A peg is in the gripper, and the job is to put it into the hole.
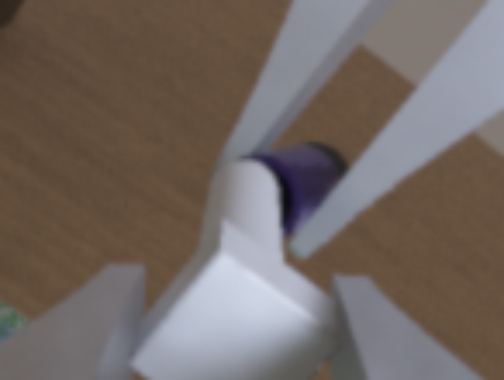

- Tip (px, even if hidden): [243, 191]
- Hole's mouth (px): [257, 200]
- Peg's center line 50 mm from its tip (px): [238, 284]
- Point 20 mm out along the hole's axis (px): [223, 212]
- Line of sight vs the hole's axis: 20°
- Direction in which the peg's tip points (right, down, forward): [0.02, -0.33, 0.94]
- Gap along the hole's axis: 8.8 mm
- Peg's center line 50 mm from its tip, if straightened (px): [132, 227]
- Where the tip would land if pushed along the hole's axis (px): [257, 187]
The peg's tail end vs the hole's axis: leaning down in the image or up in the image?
Down
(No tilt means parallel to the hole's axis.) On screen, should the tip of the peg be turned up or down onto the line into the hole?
down
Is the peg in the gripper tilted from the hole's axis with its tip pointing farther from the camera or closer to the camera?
Farther
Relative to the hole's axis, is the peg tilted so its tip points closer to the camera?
No
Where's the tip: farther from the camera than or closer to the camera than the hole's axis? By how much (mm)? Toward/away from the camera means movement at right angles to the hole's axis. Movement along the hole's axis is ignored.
Closer, 1.0 mm
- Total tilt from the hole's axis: 21°
